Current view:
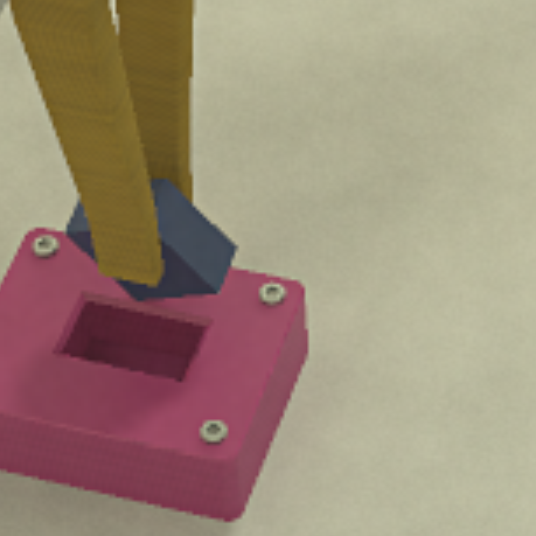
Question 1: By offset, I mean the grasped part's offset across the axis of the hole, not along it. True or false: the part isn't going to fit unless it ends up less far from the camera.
True
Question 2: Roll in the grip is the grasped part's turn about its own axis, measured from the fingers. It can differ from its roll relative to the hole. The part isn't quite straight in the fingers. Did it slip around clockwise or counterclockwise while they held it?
It slipped around clockwise, 6.9 degrees.
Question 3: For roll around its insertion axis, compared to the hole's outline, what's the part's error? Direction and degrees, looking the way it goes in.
Clockwise 4.7°
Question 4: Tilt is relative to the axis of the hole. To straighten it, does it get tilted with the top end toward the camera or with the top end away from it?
Top toward
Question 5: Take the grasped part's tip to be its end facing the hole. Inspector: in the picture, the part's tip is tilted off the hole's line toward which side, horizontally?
Right
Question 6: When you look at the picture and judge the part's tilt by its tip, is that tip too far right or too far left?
The tip is too far right.
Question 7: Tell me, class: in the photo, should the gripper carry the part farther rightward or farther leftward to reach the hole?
It should carry it farther leftward.
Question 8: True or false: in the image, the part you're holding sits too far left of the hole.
False
